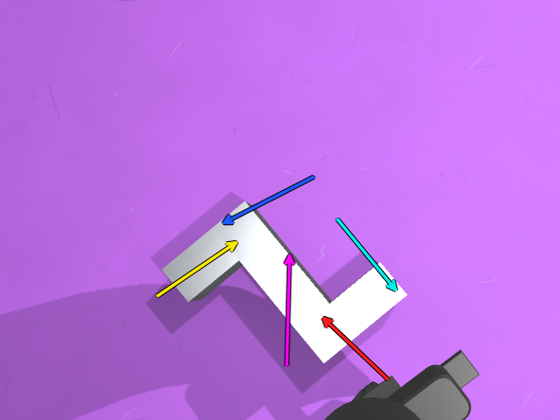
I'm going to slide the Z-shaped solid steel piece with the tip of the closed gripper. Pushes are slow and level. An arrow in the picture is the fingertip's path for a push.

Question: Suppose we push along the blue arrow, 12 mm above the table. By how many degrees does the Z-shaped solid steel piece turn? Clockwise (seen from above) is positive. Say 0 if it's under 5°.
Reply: -20
